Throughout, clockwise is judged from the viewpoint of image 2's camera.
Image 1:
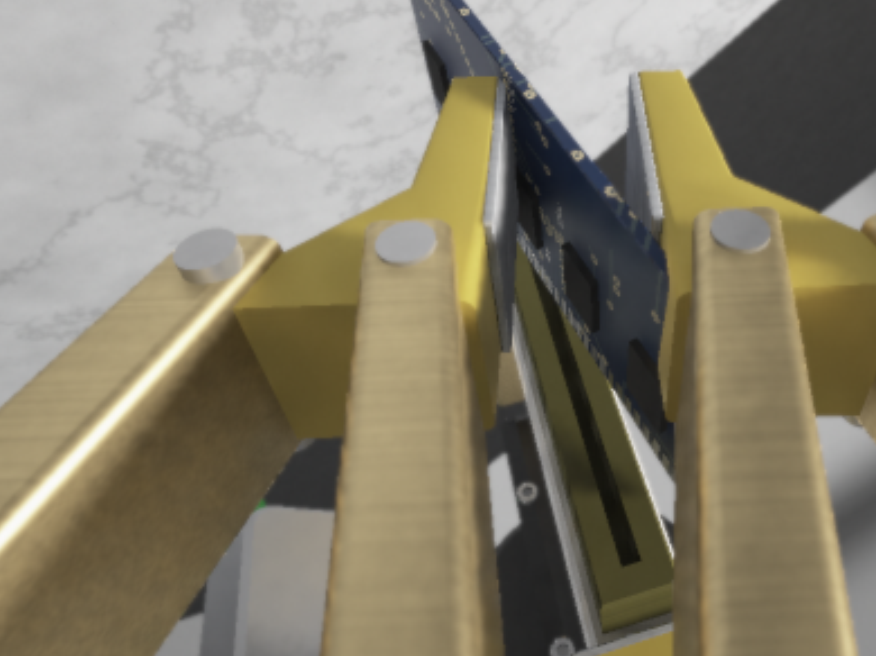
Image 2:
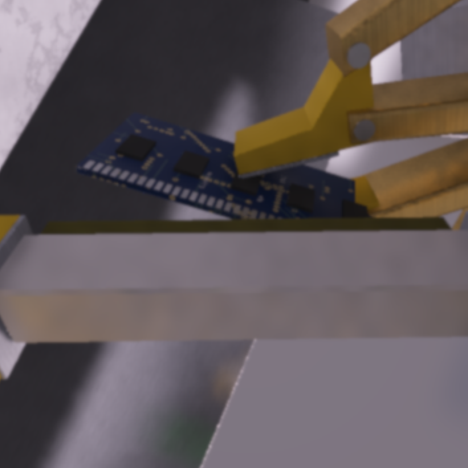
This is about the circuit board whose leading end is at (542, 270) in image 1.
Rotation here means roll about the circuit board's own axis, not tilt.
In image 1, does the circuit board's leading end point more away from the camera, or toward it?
away
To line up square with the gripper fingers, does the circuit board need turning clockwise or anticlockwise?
anticlockwise
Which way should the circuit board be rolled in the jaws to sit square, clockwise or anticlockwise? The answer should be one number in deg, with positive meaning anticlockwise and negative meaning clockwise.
28
